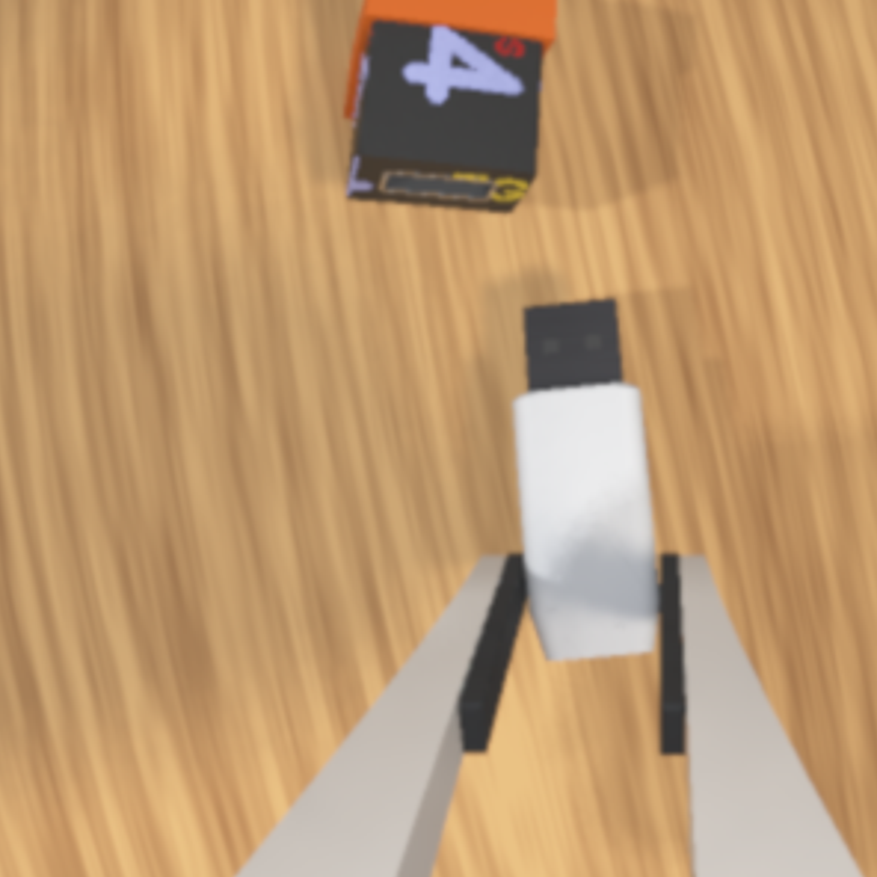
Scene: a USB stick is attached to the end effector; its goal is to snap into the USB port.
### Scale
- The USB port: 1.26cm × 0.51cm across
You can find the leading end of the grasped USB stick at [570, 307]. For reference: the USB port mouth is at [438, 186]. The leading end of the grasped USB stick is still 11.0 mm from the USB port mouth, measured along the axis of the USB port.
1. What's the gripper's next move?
Tilt the USB stick's rear end 5.2° left and 3.2° to the far side, pivoting on its tip. Turn it 21.6° clockwise, as seen from its rear end. Move the USB stick 16.9 mm left and 12.8 mm to the near side. Then guide it straight in.

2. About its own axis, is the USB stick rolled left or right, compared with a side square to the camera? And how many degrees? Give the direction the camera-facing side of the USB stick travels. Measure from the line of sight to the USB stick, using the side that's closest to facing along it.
Left, 3.4°
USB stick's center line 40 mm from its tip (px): [596, 619]
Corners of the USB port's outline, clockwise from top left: [388, 172], [494, 183], [485, 199], [383, 189]
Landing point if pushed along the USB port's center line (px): [572, 227]
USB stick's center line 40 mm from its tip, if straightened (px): [566, 621]
